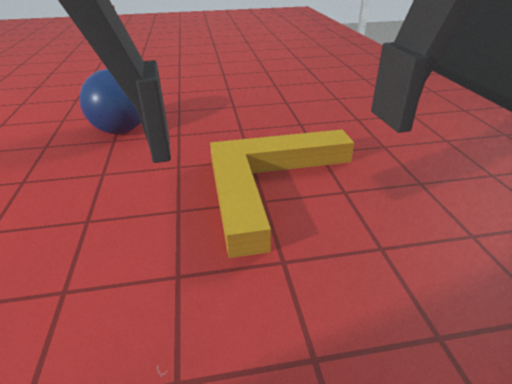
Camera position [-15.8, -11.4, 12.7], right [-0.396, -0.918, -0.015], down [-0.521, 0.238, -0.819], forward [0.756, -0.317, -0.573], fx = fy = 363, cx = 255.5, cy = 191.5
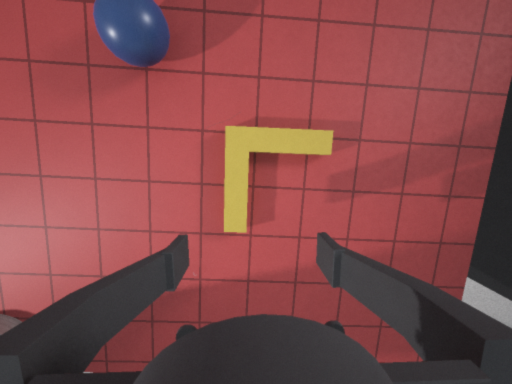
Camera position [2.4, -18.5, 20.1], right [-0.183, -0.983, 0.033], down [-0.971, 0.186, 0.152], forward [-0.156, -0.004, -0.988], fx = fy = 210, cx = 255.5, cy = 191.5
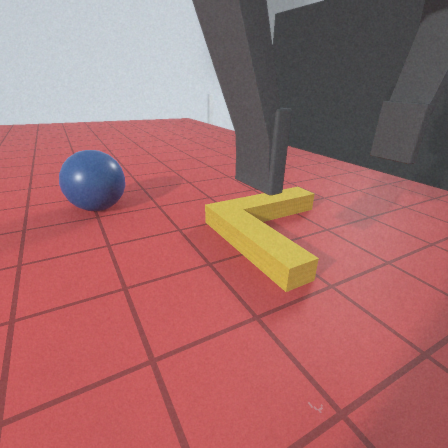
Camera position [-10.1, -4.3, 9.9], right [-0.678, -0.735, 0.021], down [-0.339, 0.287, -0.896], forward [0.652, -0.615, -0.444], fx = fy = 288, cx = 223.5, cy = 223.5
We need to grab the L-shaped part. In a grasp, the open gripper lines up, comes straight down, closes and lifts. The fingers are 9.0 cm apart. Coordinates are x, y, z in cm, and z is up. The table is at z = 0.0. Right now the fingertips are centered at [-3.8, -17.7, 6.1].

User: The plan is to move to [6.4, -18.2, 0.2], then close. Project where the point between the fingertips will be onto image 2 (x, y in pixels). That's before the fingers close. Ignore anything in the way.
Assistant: [237, 115]

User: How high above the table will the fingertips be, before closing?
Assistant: 0.2 cm

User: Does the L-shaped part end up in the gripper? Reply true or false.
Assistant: false

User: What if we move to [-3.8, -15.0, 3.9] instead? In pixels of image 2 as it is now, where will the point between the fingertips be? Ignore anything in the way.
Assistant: [220, 243]
